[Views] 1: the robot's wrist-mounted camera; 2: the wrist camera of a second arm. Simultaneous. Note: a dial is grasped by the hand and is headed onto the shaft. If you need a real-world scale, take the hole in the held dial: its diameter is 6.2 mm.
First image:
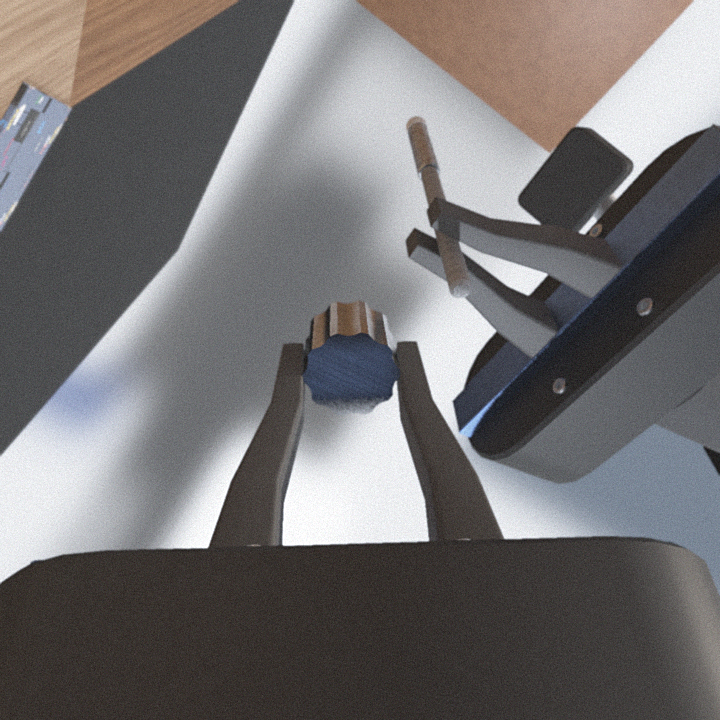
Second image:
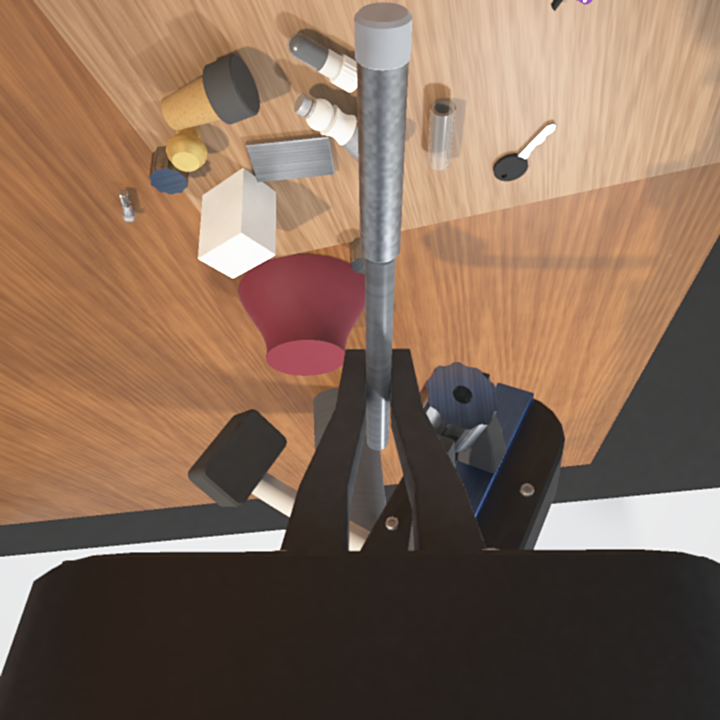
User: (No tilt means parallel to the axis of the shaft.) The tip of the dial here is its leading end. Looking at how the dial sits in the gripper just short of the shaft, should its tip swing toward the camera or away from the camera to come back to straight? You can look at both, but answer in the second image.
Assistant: Its tip should swing 5° away from the camera.

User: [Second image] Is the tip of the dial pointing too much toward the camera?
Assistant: Yes

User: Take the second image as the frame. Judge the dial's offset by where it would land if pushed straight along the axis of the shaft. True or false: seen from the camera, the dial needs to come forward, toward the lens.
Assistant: True

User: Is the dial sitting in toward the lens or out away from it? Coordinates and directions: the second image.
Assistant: out

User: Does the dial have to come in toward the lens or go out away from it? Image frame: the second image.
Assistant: in

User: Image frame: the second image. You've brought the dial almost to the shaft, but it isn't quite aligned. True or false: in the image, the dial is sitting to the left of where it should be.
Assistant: False

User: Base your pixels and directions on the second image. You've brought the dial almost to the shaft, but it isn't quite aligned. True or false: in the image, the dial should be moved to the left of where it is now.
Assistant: True

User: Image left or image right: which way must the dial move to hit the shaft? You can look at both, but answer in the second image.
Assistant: Image left

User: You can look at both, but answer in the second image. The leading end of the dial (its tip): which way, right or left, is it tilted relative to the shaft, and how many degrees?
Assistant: Right, 13°
